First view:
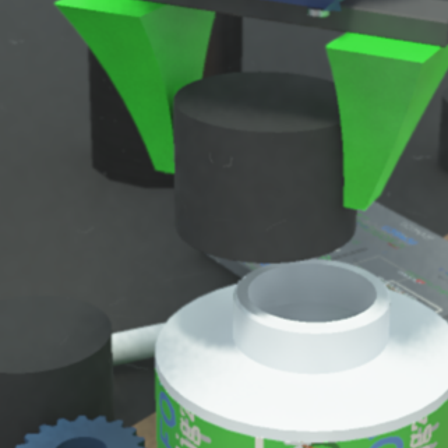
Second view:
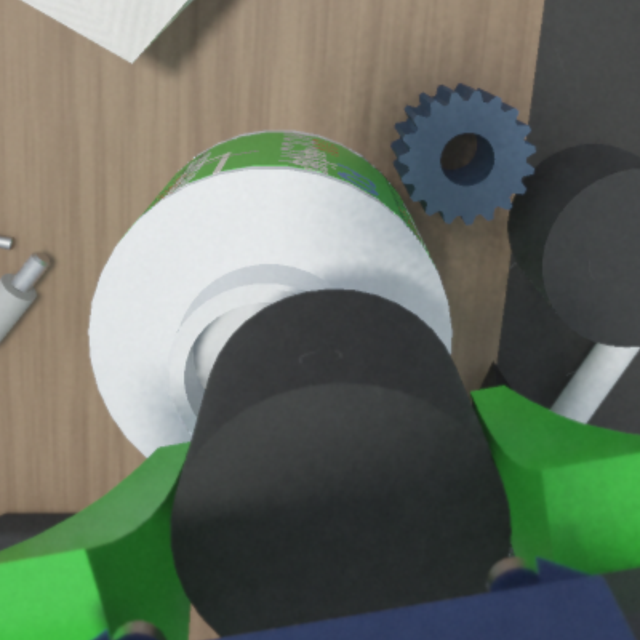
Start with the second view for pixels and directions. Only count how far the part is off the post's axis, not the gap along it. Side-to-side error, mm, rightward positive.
12.1 mm
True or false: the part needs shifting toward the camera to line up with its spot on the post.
False
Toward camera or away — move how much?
3.3 mm away from the camera.
